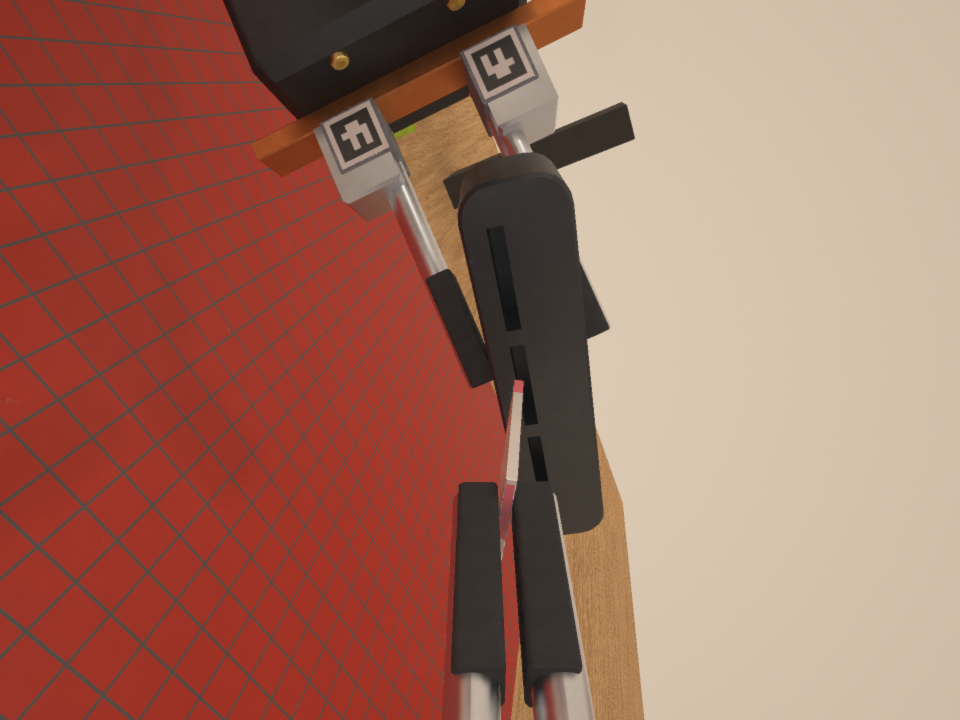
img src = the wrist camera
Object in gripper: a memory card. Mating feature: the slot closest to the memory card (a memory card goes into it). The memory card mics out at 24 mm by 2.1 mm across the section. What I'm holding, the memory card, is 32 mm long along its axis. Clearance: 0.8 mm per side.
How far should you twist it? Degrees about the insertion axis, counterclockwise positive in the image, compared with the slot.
+17
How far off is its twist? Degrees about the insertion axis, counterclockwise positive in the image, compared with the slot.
-17
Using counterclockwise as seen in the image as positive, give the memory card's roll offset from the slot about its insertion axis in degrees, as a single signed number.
-17
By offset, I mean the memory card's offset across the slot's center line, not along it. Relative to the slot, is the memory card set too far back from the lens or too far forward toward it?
Too far back from the lens, 4 mm.
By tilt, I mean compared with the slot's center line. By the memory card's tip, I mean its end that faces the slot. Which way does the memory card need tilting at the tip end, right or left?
Left
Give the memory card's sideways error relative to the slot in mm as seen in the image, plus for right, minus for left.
-4 mm
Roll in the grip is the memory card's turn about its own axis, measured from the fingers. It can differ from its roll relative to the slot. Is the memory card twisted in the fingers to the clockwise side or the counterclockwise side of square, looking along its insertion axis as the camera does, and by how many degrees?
the clockwise side, 6 degrees
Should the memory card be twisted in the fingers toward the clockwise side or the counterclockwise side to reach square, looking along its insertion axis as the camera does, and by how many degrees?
the counterclockwise side, 6 degrees
